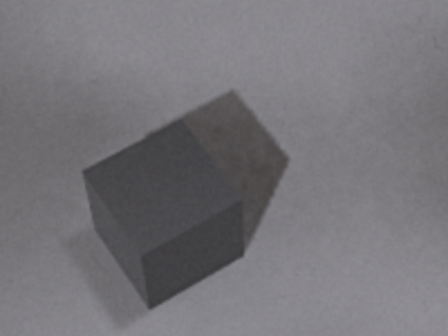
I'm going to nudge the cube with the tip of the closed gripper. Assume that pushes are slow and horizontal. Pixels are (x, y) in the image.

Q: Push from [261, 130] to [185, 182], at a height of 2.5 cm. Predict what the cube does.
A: It slides along with almost no turn.
